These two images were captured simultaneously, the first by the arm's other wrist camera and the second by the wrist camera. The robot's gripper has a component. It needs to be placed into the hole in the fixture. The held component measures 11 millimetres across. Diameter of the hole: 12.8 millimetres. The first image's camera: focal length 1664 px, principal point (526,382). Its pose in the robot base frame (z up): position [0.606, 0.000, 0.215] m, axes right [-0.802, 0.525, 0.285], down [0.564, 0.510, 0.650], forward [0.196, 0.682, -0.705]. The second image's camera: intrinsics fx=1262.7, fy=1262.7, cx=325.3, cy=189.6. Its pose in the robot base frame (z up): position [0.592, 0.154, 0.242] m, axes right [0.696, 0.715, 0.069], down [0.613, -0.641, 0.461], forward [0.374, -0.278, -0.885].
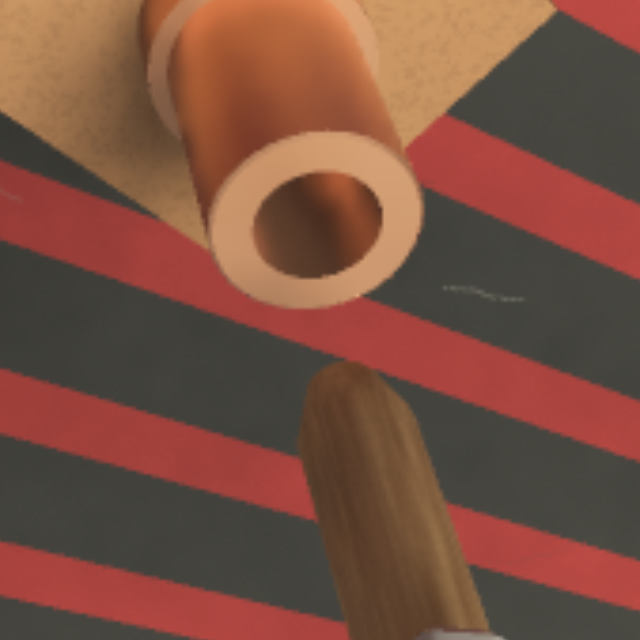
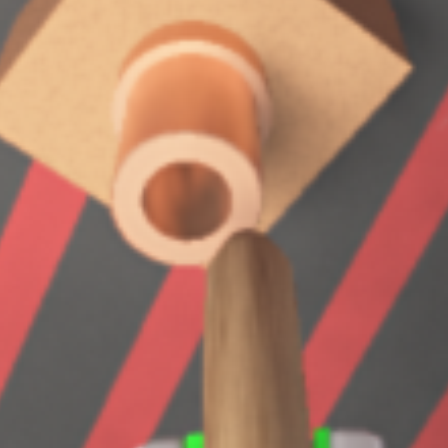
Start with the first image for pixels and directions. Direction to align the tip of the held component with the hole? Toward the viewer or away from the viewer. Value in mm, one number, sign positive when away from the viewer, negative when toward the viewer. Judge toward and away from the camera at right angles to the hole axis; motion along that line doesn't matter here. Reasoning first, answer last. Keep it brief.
The first image: leading end at (342,388), hole at (318,226)
The second image: leading end at (247,251), hole at (187,201)
Let g be the gap along the axis, d the offset away from the first image's camera, and s the offset to the right in the first image
s ≈ -2.6 mm
In the first image it looks 15.1 mm out along the axis: 0.61 g + 0.79 d + 0.01 s = 15.1
In the second image it looks 5.9 mm out along the axis: 0.47 g - 0.39 d - 0.79 s = 5.9
Solving: g = 14.7 mm, d = 7.8 mm
Answer: -7.8

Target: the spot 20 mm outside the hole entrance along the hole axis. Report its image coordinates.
(362,358)

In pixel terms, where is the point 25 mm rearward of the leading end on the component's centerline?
(404,587)

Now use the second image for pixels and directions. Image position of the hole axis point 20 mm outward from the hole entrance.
(182,277)

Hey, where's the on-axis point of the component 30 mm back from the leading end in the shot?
(255,391)

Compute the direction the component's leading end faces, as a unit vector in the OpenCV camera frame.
[-0.08, -0.46, 0.88]

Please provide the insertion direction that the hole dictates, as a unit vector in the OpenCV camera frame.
[-0.07, -0.46, 0.88]

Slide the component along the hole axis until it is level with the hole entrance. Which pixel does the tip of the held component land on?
(246,198)

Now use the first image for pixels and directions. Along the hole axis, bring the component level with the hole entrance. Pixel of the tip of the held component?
(311,292)

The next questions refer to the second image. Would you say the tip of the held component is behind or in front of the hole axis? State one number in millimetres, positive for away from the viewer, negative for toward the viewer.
-0.7

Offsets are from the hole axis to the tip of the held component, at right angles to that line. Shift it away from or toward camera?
Away
